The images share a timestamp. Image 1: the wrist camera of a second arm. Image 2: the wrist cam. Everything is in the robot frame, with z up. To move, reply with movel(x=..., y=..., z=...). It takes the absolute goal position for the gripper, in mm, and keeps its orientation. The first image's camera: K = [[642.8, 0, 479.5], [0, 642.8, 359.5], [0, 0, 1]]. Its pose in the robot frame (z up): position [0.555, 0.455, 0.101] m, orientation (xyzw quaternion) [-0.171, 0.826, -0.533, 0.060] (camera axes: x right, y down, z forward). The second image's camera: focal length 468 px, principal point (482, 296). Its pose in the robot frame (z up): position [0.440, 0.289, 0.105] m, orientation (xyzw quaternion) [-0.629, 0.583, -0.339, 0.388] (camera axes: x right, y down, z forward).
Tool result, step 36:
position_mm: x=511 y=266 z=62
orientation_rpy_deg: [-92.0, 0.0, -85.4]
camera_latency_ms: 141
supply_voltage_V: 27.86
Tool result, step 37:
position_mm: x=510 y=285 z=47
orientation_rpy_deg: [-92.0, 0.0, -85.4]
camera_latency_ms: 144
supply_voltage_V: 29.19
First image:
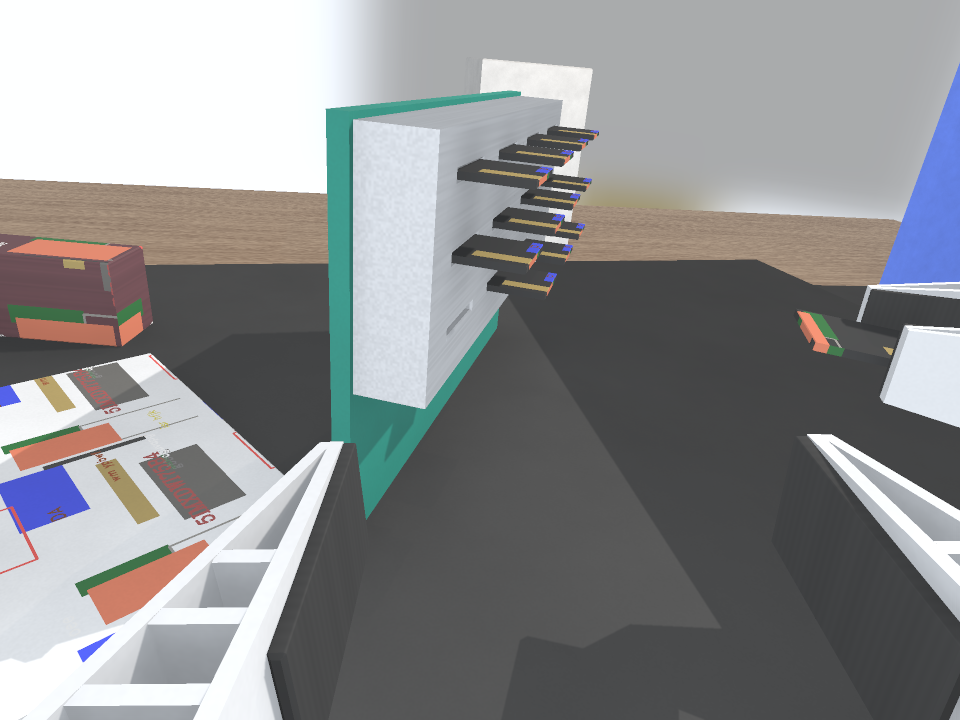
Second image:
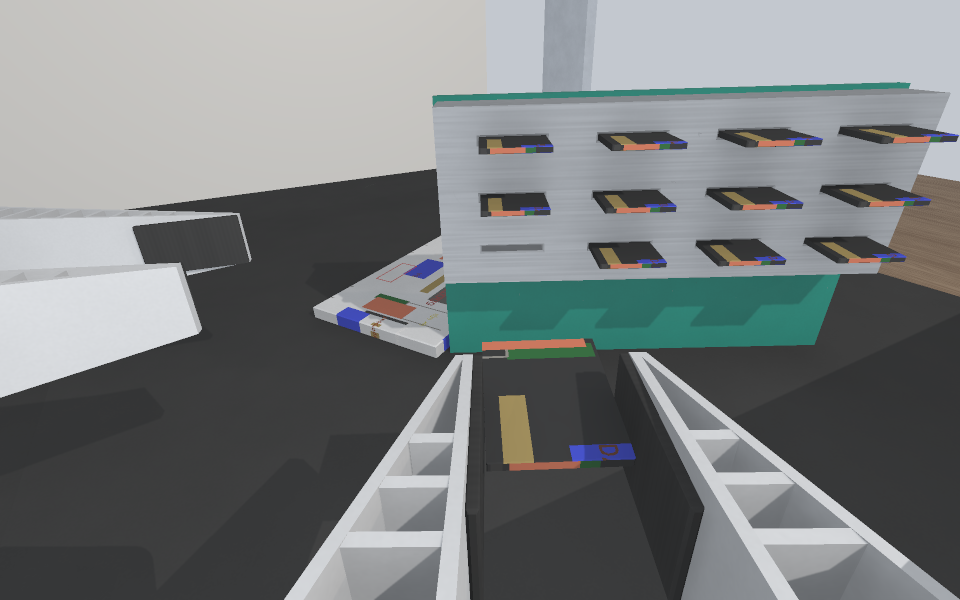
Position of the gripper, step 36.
x=511 y=266 z=62
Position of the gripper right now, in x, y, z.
x=510 y=285 z=47
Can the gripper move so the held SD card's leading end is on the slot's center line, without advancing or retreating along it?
movel(x=510, y=285, z=33)
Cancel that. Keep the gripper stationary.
movel(x=510, y=285, z=47)
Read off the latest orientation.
[-92.0, 0.0, -85.4]
